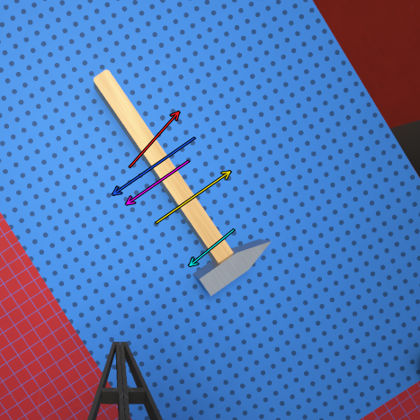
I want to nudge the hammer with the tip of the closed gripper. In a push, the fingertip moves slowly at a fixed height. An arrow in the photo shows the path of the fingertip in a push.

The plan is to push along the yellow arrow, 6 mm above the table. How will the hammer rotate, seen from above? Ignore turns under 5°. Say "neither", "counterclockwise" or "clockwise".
clockwise
